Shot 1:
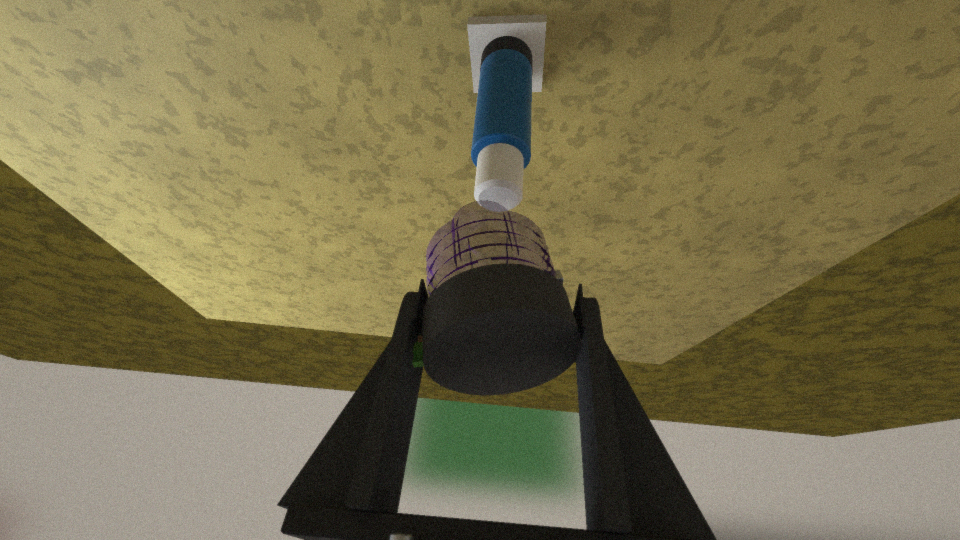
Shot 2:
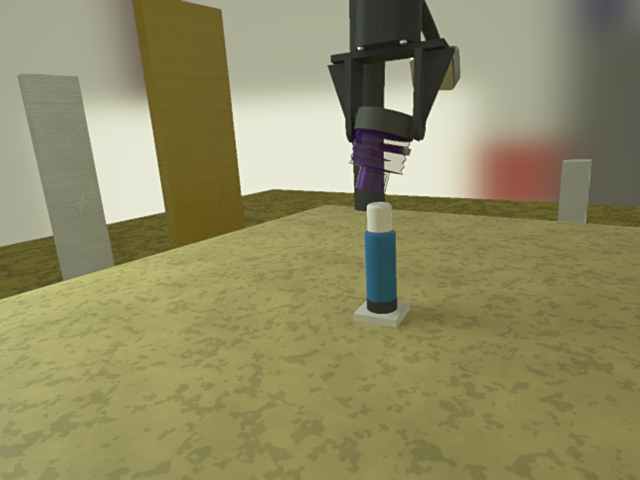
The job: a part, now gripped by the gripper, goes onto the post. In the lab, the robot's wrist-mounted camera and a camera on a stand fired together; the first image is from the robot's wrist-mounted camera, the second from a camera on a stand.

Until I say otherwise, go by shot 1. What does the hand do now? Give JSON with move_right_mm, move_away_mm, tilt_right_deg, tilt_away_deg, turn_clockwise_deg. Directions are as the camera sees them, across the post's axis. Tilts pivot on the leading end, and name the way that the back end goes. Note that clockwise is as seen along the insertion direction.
{"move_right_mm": 6.0, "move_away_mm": -3.6, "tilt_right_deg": -10, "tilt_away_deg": 14, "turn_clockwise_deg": 0}
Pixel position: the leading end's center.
(481, 224)
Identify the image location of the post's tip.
(497, 199)
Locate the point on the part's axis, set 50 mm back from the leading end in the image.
(497, 323)
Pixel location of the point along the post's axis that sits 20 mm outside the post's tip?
(495, 239)
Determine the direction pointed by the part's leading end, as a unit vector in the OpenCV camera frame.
[-0.10, -0.72, 0.68]
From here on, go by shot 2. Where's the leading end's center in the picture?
(370, 191)
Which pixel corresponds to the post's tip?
(379, 203)
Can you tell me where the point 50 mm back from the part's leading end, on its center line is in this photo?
(384, 130)
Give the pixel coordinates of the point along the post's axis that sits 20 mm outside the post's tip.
(378, 179)
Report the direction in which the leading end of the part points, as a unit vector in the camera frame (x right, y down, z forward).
[-0.21, 0.97, 0.13]
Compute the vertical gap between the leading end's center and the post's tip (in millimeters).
10.7 mm
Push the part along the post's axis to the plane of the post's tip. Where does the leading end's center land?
(370, 204)
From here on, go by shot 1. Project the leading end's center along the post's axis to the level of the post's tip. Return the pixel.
(483, 204)
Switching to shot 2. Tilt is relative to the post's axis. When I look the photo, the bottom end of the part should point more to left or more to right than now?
right
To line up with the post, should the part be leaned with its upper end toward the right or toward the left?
Its upper end should be leaned toward the left.
